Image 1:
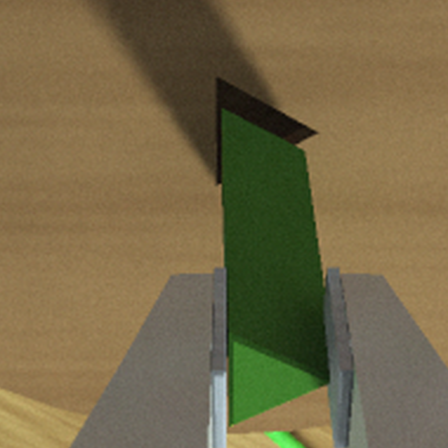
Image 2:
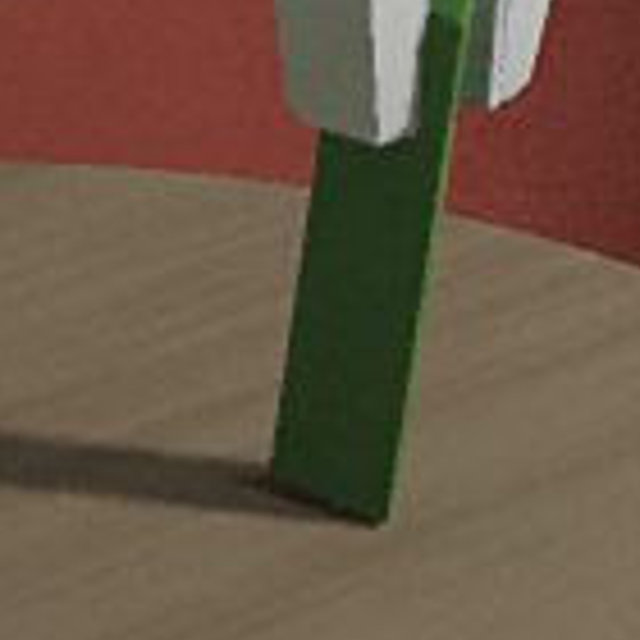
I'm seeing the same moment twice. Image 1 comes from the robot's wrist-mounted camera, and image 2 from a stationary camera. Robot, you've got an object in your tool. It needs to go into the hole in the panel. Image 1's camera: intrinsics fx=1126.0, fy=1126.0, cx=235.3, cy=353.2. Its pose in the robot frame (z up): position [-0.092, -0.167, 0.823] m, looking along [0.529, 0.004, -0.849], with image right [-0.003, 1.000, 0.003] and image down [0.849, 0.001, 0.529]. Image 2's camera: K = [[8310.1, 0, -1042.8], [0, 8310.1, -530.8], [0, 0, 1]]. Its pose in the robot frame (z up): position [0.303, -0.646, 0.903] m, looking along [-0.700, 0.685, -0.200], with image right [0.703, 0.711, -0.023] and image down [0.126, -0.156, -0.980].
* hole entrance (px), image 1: (250, 132)
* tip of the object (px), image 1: (249, 149)
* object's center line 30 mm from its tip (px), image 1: (260, 315)
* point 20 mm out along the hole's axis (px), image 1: (253, 222)
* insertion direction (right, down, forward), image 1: [0.00, -0.59, 0.81]
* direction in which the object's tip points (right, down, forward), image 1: [-0.03, -0.64, 0.76]
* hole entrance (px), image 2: (331, 491)
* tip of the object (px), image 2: (351, 494)
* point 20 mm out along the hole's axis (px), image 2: (350, 236)
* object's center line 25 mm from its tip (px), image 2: (399, 178)
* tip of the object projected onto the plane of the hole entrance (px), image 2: (351, 499)
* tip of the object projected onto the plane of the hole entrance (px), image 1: (249, 147)

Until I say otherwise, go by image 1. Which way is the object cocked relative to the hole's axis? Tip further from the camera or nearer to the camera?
nearer

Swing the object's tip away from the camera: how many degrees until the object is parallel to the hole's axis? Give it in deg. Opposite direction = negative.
4

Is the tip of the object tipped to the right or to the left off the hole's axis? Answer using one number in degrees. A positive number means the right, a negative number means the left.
-1

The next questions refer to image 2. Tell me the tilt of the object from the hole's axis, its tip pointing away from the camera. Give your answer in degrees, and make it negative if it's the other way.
1

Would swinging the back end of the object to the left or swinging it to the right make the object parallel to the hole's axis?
left

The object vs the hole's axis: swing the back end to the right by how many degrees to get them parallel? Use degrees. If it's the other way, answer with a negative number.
-4
